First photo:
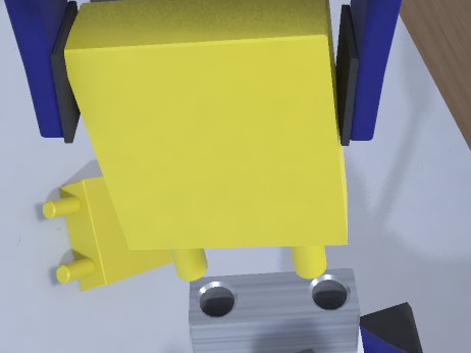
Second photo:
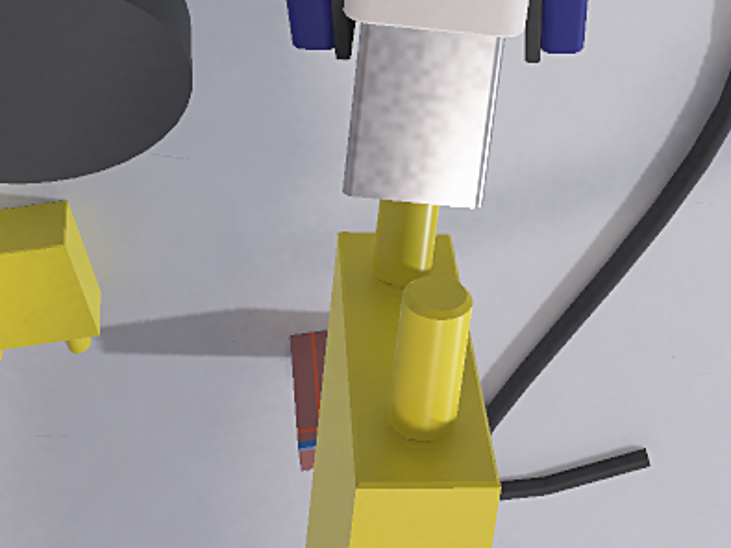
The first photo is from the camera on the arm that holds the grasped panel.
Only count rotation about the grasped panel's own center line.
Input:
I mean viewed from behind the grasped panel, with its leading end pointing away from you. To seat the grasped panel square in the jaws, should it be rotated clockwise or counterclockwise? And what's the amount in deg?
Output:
4 deg counterclockwise
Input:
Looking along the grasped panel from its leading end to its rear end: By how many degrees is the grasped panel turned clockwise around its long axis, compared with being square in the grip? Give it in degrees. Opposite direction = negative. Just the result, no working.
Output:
-4
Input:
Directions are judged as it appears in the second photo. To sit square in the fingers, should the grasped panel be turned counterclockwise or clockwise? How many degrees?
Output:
4 deg clockwise
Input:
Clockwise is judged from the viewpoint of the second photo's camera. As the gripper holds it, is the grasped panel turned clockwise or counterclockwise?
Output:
counterclockwise
